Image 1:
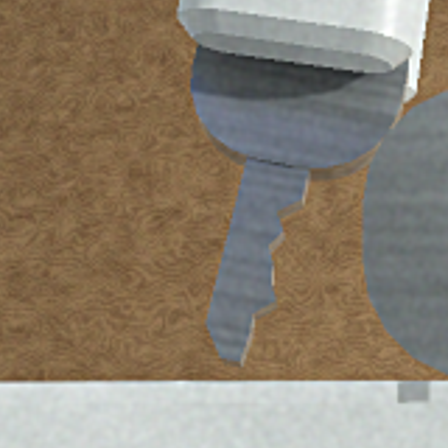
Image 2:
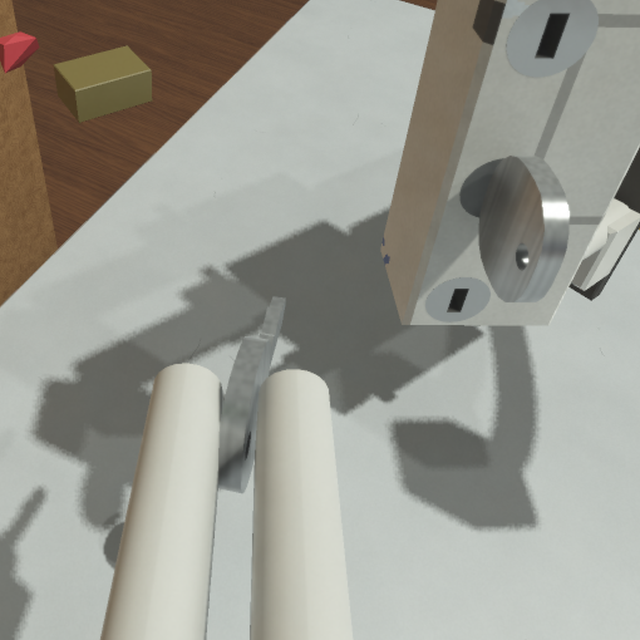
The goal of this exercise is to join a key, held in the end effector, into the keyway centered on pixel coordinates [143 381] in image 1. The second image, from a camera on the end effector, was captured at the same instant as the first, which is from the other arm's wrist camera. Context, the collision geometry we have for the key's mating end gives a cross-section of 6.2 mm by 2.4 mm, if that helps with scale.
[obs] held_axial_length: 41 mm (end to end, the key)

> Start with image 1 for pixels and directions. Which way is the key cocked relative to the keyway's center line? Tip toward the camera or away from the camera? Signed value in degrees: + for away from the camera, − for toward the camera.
-12.6

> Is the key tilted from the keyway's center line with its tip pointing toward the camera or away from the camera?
Toward

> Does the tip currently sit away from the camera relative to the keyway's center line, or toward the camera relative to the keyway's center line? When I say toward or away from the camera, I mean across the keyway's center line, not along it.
Away

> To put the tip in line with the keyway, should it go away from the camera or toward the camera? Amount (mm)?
Toward, 34 mm

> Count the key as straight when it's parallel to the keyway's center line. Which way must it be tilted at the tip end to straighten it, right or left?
right

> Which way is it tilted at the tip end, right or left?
left
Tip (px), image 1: (231, 363)
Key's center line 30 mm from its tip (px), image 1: (301, 78)
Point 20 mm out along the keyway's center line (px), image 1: (145, 101)
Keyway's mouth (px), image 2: (457, 300)
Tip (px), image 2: (279, 301)
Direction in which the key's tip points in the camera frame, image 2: [0.23, -0.50, 0.84]
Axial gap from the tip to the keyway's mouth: 2 mm
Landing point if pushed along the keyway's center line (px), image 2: (278, 295)
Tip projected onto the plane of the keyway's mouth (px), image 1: (231, 380)

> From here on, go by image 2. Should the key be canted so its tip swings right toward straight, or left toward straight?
Left

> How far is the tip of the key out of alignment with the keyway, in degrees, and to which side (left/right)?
10.0 degrees, right
